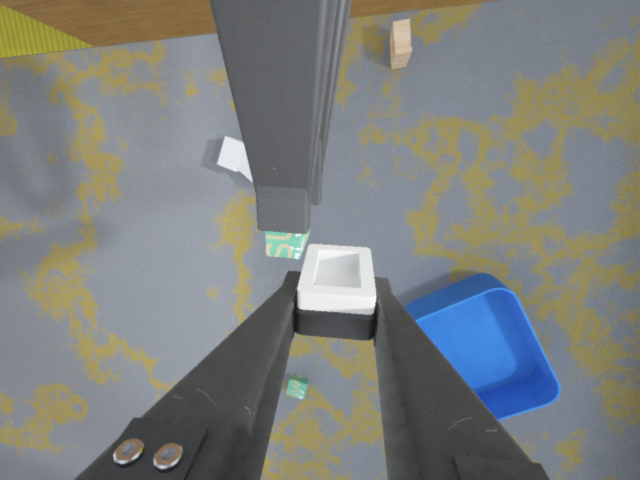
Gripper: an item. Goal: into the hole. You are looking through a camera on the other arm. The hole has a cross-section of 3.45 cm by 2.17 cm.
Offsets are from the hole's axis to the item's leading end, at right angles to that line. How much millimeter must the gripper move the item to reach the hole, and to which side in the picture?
23.9 mm to the right
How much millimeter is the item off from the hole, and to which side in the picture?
23.9 mm to the left
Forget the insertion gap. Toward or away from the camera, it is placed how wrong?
Too far away from the camera
